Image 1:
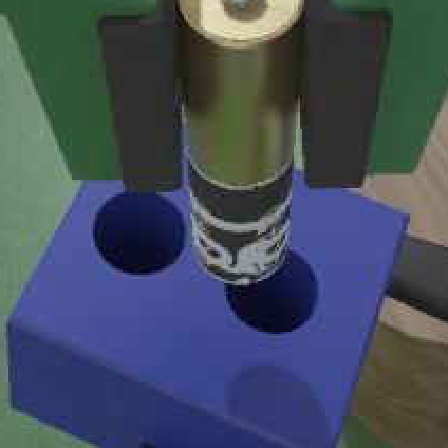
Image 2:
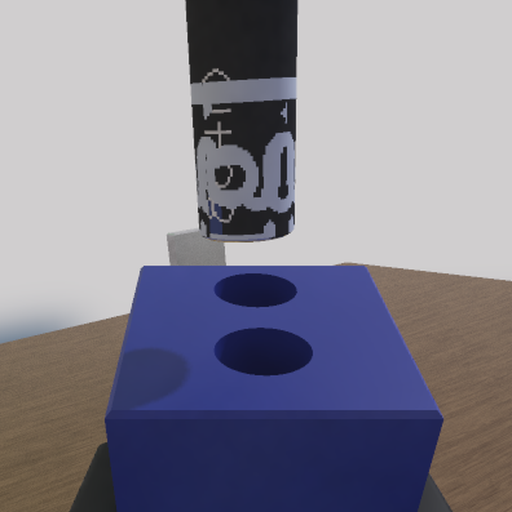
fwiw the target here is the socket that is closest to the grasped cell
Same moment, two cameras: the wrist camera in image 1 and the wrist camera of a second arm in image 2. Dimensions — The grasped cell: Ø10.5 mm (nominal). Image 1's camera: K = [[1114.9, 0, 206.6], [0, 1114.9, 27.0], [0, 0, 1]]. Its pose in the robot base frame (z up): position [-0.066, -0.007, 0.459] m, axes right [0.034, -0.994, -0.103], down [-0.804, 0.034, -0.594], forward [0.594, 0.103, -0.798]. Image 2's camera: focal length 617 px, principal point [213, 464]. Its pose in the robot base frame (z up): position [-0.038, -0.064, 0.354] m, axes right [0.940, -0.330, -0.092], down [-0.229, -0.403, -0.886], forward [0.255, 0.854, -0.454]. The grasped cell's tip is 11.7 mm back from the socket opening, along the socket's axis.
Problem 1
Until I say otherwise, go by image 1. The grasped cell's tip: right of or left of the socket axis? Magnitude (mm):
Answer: Left, 5.2 mm
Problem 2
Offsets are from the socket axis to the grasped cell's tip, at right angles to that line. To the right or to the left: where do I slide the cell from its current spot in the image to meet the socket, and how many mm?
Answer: To the right, 5.2 mm
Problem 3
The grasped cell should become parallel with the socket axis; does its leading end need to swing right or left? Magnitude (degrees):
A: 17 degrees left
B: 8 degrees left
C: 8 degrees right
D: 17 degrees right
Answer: B
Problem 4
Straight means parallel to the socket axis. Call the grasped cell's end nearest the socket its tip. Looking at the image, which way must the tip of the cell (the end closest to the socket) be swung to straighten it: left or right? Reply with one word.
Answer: left
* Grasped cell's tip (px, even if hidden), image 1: [240, 241]
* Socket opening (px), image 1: [271, 287]
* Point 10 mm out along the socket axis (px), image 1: [286, 251]
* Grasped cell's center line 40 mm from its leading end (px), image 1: [240, 23]
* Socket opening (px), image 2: [263, 350]
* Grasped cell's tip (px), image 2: [246, 233]
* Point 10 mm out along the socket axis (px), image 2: [268, 266]
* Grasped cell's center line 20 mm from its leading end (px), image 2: [241, 11]
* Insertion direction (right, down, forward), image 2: [0.00, 0.78, 0.63]
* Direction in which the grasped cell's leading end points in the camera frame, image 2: [0.05, 0.85, 0.52]
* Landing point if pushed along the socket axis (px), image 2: [243, 329]
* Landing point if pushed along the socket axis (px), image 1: [225, 285]
